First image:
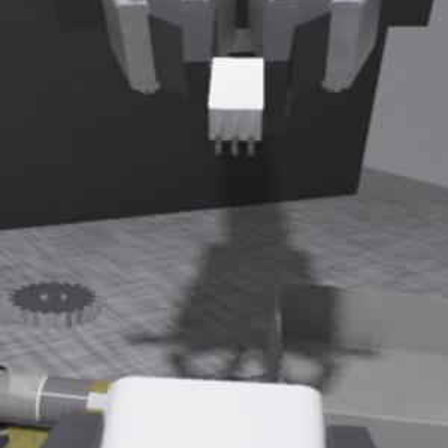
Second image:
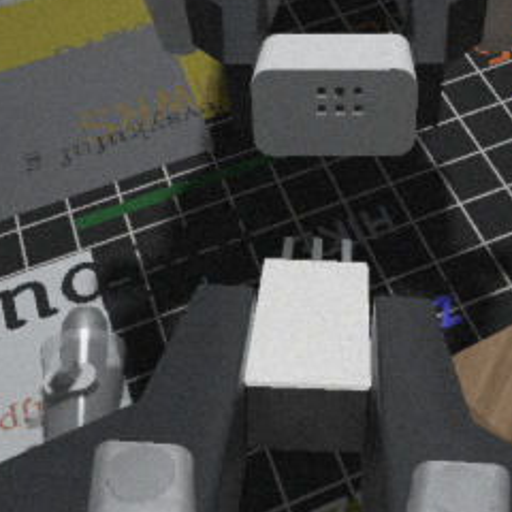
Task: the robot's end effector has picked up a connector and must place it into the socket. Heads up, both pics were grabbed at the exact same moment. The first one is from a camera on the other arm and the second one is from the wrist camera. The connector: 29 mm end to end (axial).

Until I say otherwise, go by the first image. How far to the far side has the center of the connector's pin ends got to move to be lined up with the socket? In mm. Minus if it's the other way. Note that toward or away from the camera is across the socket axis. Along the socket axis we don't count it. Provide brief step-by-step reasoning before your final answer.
The first image: leading end at (234, 144), socket at (209, 404)
The second image: leading end at (317, 254), socket at (339, 100)
Let g be the gap along the axis, d the offset away from the first image's camera, and s the offset to the right in the first image
s ≈ 1.8 mm
In the first image it looks 54.7 mm out along the axis: 0.84 g - 0.54 d + 0.01 s = 54.7
In the second image it looks 18.9 mm out along the axis: 0.36 g + 0.93 d + 0.04 s = 18.9
Solving: g = 62.5 mm, d = -4.0 mm
Answer: +4.0
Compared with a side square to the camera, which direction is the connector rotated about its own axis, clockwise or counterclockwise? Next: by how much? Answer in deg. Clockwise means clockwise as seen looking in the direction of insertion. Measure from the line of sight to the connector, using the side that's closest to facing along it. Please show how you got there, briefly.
Across its leading end, its midline runs from (215, 144) to (253, 145)
Square to the camera, that would run from (215, 143) to (253, 145)
So it's rolled about 2° clockwise
Answer: 2° clockwise
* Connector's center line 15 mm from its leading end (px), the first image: (236, 106)
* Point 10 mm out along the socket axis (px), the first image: (212, 352)
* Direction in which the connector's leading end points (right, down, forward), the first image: [-0.02, 0.78, -0.62]
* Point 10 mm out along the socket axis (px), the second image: (339, 120)
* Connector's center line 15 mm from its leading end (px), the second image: (312, 327)
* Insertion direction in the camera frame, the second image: [0.01, -0.44, 0.90]
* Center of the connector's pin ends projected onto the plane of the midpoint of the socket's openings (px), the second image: (329, 80)
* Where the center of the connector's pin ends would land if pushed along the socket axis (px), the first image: (222, 389)
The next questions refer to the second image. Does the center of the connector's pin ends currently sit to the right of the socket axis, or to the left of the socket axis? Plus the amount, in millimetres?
2.1 mm left
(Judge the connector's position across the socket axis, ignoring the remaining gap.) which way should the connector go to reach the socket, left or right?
right
